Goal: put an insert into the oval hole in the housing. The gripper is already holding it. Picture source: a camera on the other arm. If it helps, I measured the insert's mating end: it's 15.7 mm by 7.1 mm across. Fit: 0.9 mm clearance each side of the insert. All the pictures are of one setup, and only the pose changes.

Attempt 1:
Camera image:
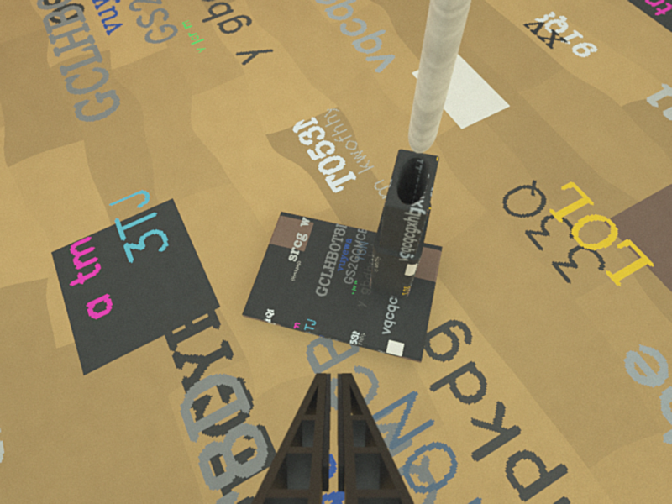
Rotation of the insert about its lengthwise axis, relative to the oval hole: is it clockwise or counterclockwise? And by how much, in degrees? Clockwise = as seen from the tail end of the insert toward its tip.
0.0°
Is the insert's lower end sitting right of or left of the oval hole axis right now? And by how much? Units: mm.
0.0 mm
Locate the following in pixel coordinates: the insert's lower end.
x=423, y=128

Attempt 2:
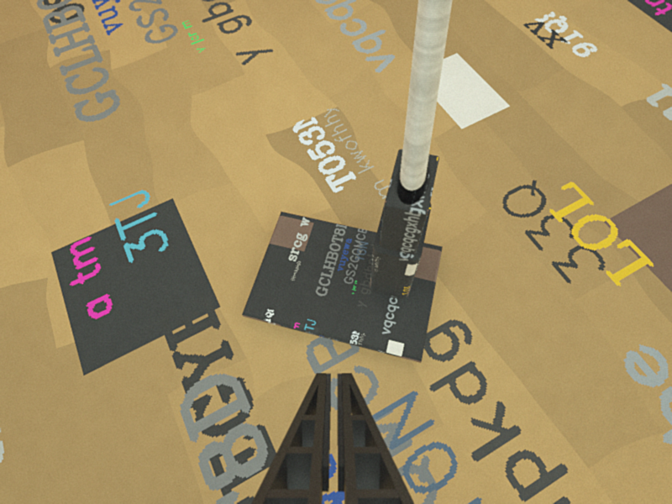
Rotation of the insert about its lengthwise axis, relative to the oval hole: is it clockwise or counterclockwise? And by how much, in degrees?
3.8° counterclockwise
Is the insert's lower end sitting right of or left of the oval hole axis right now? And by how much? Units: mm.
0.2 mm left
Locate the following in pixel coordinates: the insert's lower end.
x=412, y=174

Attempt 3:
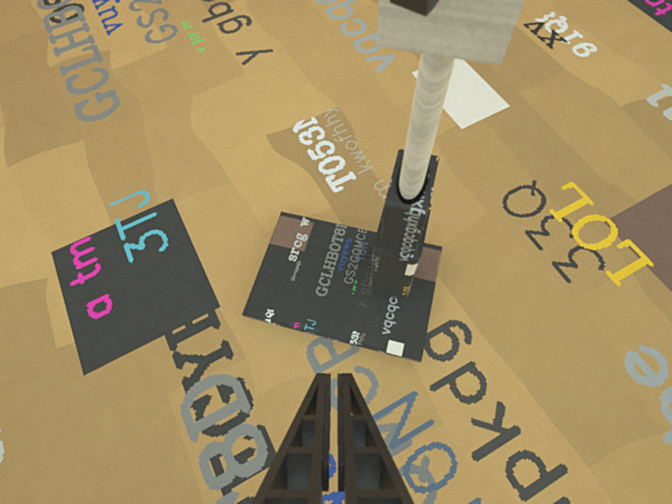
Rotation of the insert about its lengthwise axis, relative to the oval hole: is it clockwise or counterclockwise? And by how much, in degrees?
0.0°
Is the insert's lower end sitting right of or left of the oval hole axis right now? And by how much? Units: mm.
0.3 mm left
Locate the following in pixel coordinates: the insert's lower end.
x=412, y=177

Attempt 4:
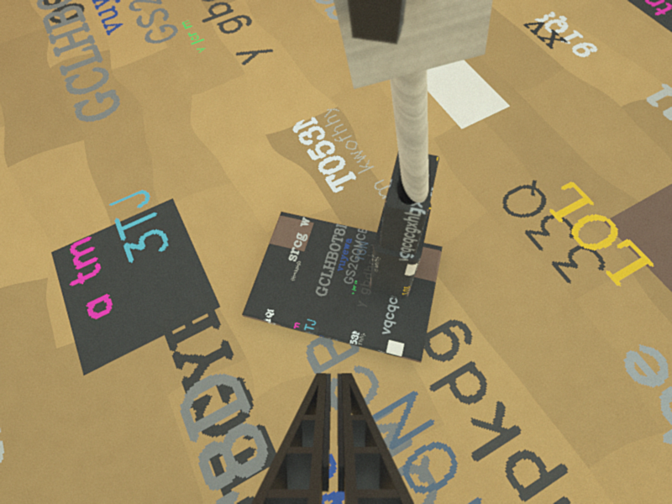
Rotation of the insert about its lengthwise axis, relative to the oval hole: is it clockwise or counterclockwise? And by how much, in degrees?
23.0° counterclockwise
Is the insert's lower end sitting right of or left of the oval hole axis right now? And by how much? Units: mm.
0.5 mm right
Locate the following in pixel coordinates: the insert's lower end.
x=414, y=179
